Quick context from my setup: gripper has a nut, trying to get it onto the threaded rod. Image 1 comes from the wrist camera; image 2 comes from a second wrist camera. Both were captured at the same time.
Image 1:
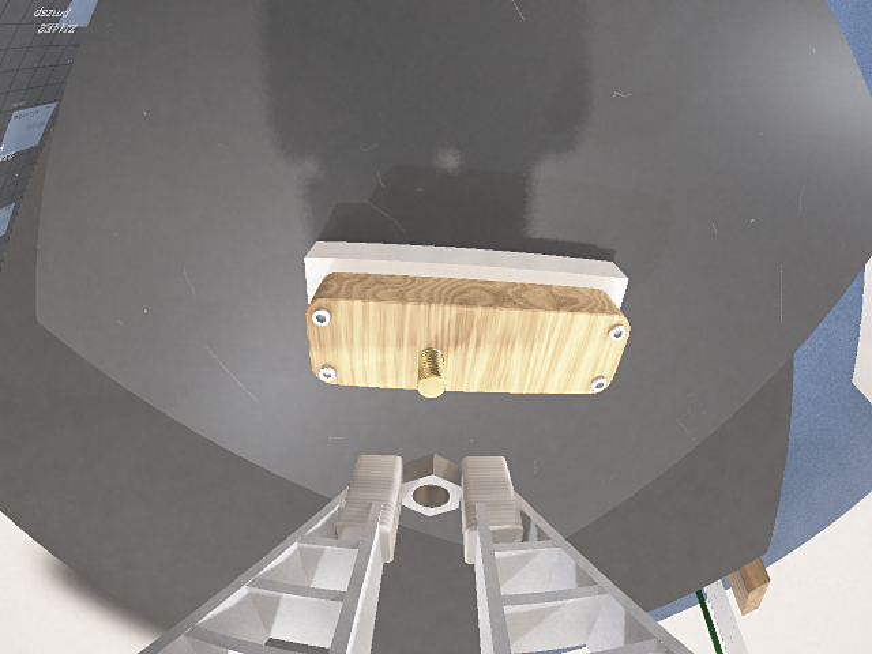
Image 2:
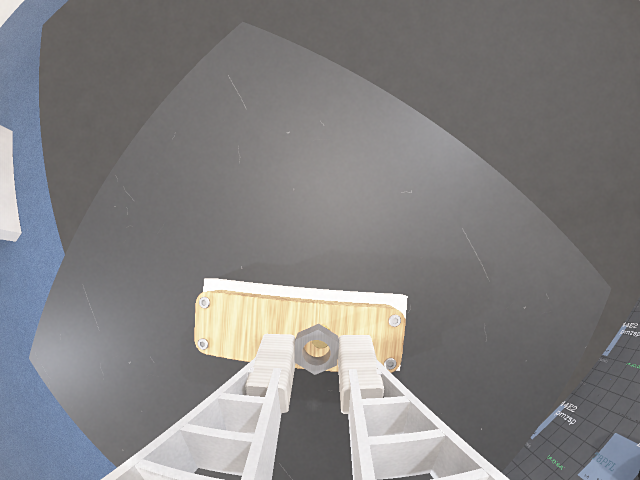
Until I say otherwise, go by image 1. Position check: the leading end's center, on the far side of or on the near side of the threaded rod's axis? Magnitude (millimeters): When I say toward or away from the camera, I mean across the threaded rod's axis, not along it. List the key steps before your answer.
Image 1: leading end at (431, 474), threaded rod at (431, 387)
Image 2: leading end at (317, 345), threaded rod at (320, 339)
Let g be the gap along the axis, d the offset away from image 1's camera, and s the offset to the right in image 1
s ≈ 0.2 mm
In image 1 it looks 20.6 mm out along the axis: 0.65 g + 0.76 d = 20.6
In image 2 it looks 1.9 mm out along the axis: 0.23 g - 0.96 d + 0.15 s = 1.9
Solving: g = 26.5 mm, d = 4.4 mm
Answer: far side, 4.4 mm
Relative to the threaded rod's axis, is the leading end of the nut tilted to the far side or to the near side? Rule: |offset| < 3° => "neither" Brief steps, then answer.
Leading end at (431, 474)
10 mm back along its center line: (430, 507)
If it were straight, that would be at (431, 510)
The difference has a component of 2.5 px to the near side
At about 2.37 px/mm, that's 2.5 / 2.37 = 1.1 mm
Its back end leans asin(1.1 / 10) = 6° that way, so its leading end points to the far side
Answer: far side
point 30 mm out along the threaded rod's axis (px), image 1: (431, 475)
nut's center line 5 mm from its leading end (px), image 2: (316, 350)
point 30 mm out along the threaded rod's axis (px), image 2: (316, 361)
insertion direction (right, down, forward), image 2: [0.02, 0.12, 0.99]
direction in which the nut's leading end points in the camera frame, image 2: [0.00, 0.02, 1.00]
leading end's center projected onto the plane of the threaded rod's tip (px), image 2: (320, 329)
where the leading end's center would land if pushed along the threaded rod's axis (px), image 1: (431, 399)
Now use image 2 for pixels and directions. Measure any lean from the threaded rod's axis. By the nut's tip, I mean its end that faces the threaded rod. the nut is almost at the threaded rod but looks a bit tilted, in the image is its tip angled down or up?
its tip is angled up.
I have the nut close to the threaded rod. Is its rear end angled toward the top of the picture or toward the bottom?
Bottom
